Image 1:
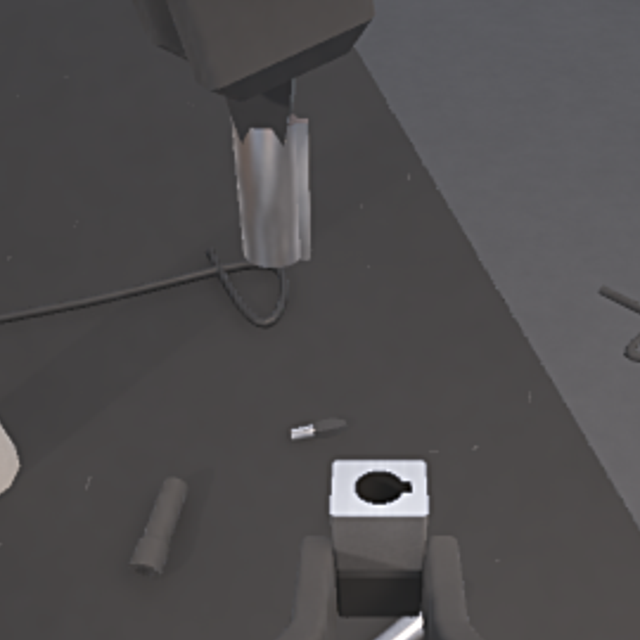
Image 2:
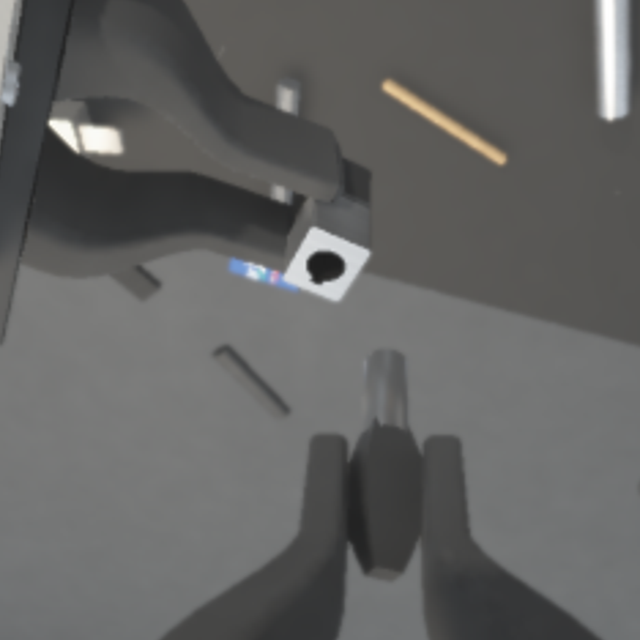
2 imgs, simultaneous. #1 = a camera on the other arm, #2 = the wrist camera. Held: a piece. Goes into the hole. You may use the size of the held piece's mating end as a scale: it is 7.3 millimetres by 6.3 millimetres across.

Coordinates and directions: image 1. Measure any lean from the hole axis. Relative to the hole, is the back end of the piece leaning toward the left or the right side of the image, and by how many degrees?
Toward the right side, 3.1 degrees
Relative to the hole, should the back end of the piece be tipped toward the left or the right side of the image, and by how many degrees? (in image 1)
Toward the left side, 3.1 degrees
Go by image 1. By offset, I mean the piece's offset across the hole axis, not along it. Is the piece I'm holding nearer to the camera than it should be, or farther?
It's farther than it should be.
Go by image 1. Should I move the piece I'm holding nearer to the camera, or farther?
I should move it nearer.
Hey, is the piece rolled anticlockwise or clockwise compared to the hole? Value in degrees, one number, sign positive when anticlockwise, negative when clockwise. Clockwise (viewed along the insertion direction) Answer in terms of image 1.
0.1
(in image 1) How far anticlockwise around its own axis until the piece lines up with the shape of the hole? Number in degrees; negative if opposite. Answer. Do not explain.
-0.1
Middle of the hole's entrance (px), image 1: [379, 487]
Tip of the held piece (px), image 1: [272, 255]
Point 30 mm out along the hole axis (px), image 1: [379, 273]
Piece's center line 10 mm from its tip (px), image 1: [266, 153]
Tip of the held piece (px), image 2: [385, 362]
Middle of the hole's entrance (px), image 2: [325, 266]
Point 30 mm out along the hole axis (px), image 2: [317, 400]
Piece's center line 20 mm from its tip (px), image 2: [384, 482]
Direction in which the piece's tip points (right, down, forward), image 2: [0.01, -0.85, 0.52]
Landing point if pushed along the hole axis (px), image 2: [385, 229]
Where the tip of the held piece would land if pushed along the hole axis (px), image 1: [297, 461]
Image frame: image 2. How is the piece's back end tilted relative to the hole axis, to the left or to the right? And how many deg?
0.2 degrees left
